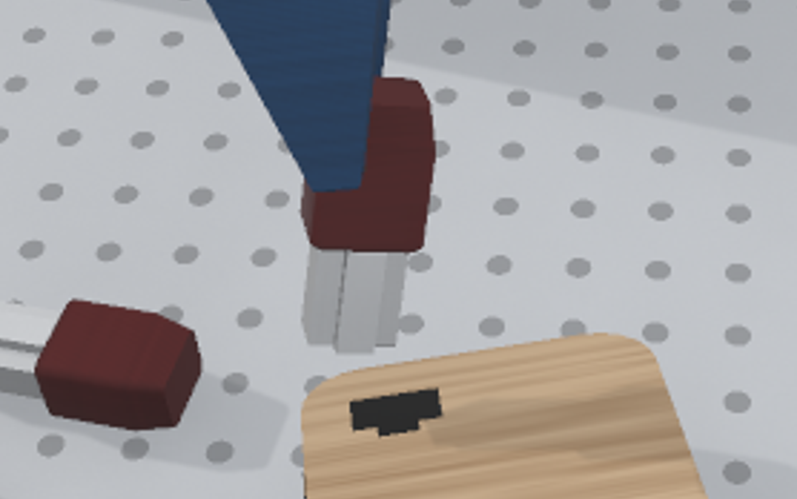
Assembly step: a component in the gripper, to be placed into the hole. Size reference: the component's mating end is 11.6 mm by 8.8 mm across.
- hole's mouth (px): [395, 409]
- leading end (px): [348, 335]
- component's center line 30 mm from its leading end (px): [374, 125]
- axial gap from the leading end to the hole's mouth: 12.7 mm
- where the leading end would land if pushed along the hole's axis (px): [360, 414]
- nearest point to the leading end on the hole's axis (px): [383, 330]
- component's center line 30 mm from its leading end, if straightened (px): [315, 133]
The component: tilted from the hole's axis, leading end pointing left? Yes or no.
yes
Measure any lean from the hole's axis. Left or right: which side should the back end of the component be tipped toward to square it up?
Left
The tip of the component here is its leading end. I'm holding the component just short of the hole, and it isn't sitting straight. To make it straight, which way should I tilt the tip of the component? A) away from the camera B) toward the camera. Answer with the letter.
A
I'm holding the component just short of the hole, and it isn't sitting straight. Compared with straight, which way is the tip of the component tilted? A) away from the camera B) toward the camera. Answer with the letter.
B
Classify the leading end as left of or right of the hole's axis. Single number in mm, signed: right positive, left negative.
-4.7
